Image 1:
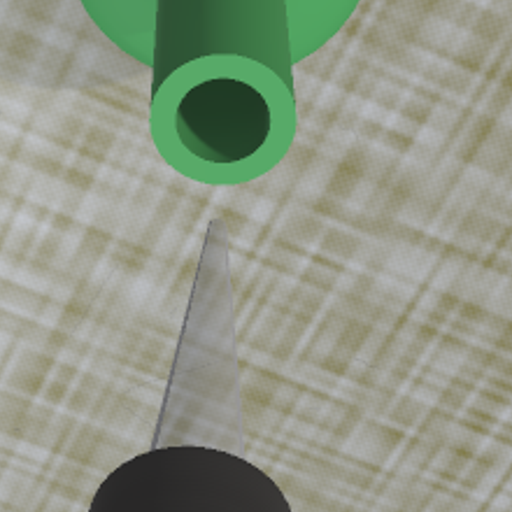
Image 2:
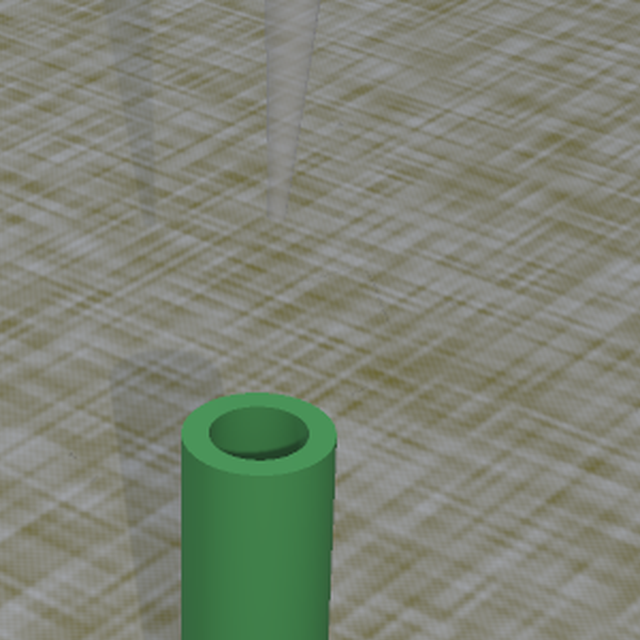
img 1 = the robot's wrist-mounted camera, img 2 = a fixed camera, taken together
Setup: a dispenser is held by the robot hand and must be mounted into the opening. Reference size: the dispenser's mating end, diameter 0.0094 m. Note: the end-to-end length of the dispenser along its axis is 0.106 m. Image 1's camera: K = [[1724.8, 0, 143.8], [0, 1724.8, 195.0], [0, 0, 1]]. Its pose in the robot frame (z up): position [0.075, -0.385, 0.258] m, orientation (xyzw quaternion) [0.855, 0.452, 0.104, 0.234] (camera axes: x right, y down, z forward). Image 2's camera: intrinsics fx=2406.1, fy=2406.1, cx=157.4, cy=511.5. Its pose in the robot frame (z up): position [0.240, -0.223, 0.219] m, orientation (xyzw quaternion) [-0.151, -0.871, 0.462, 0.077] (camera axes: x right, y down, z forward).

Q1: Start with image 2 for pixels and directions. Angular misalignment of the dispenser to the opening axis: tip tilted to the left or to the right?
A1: Left
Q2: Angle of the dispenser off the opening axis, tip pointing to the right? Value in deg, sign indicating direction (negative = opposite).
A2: -2.6
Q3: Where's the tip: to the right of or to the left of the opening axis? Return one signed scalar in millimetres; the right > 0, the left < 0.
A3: 1.4
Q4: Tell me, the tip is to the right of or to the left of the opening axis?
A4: Right
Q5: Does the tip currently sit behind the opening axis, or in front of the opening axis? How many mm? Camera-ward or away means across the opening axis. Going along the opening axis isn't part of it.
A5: Behind, 0.5 mm
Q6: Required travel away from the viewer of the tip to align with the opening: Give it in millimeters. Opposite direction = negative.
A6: -0.5
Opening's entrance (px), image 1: (222, 121)
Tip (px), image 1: (217, 226)
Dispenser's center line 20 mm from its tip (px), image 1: (208, 326)
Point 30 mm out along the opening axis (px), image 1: (224, 252)
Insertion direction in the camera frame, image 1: [0.03, -0.49, 0.87]
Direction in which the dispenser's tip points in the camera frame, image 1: [0.08, -0.46, 0.88]
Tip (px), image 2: (276, 217)
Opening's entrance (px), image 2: (258, 433)
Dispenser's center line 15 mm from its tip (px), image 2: (286, 85)
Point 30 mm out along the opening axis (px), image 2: (263, 192)
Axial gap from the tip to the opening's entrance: 26.9 mm
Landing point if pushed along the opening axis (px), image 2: (271, 430)
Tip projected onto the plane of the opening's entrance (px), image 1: (216, 111)
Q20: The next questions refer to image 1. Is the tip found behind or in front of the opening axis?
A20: In front
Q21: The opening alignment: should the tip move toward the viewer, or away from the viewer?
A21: Away
